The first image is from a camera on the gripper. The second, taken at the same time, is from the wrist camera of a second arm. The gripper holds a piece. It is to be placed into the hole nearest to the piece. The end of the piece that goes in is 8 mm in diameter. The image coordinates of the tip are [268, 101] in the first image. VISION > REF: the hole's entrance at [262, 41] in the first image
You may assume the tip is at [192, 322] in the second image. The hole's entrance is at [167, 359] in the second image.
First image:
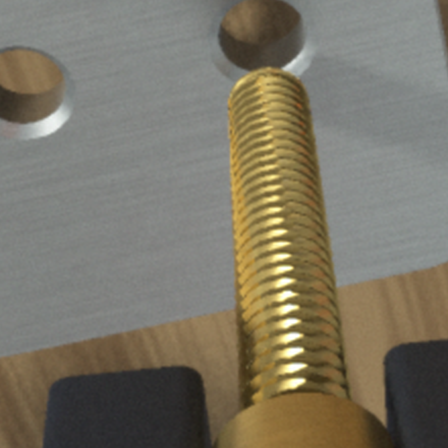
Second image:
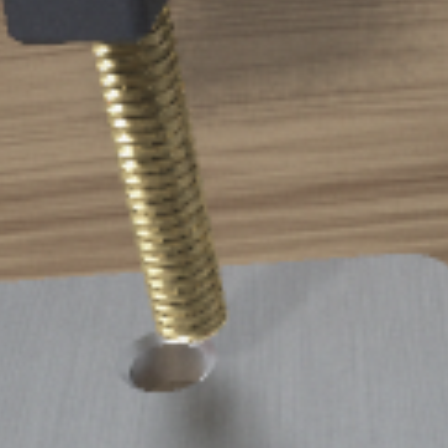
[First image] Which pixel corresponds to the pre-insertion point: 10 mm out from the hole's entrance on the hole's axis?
[268, 97]

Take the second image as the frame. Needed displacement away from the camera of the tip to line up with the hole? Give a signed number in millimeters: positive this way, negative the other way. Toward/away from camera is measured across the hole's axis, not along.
+1.1

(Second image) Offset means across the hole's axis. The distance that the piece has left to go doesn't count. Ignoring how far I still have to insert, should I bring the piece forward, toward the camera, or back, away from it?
I should bring it back.

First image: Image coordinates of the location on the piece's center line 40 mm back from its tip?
[296, 404]

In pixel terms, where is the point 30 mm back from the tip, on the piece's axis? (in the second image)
[137, 62]

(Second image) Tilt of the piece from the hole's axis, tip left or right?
Right

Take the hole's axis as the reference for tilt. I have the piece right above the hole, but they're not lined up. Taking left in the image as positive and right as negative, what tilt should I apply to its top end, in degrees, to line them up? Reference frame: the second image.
-2°

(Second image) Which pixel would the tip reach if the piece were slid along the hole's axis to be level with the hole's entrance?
[198, 360]

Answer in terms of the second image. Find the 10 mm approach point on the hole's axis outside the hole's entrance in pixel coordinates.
[152, 284]

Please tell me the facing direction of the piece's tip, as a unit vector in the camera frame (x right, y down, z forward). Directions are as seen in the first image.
[-0.06, -0.41, 0.91]

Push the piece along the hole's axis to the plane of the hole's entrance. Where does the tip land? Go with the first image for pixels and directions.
[265, 71]

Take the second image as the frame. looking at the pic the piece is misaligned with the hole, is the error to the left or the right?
to the right

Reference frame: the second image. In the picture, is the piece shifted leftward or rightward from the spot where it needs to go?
It's shifted rightward.
